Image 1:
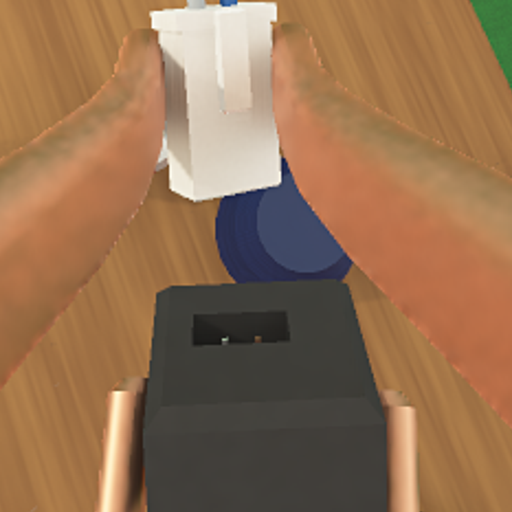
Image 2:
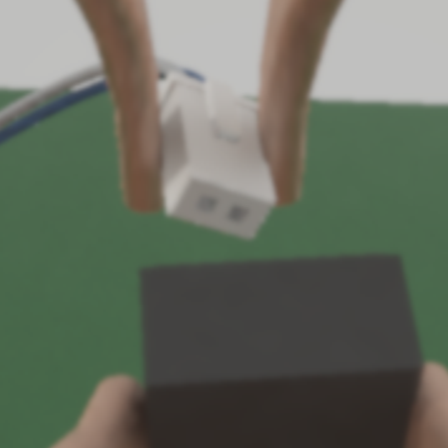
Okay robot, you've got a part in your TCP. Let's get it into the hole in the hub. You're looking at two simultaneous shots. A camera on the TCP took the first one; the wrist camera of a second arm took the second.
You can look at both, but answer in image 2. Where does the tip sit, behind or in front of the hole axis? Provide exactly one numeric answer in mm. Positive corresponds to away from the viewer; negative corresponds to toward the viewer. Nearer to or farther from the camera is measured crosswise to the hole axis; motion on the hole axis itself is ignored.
-1.8
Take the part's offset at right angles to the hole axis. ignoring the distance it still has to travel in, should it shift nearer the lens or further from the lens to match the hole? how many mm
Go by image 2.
further from the lens, 1.8 mm
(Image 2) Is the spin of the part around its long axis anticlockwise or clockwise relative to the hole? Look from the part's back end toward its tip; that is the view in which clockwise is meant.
Anticlockwise
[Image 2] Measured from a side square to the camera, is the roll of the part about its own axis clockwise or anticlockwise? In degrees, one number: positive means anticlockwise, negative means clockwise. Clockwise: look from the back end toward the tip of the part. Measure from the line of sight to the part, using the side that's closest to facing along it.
33
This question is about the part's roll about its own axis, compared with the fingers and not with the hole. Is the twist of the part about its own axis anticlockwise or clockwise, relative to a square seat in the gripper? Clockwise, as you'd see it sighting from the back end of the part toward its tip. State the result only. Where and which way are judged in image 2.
Anticlockwise
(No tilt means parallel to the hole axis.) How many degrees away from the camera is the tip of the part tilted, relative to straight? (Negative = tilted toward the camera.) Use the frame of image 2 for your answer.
-9°
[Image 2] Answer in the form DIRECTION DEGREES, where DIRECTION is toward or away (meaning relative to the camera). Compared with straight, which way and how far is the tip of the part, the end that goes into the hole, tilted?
toward 9
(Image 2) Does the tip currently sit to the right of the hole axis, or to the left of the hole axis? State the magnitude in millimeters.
Left, 1.1 mm
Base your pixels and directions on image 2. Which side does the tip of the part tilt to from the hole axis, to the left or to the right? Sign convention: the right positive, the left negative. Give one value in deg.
3
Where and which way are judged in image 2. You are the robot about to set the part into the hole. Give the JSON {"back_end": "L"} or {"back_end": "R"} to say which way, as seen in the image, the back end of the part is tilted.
{"back_end": "L"}
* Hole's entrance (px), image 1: (240, 327)
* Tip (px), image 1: (225, 188)
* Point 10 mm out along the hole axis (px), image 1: (238, 253)
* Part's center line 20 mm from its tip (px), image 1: (214, 20)
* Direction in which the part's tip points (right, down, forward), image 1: [0.07, 1.00, 0.06]
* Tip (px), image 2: (222, 209)
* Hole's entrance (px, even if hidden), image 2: (246, 346)
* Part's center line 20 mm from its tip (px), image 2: (205, 114)
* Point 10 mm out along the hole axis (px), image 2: (238, 277)
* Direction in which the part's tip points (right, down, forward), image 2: [0.16, 0.70, -0.69]
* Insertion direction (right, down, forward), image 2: [0.12, 0.81, -0.58]
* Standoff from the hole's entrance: 19.3 mm
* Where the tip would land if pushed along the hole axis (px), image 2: (235, 337)
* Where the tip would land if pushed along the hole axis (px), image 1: (231, 335)
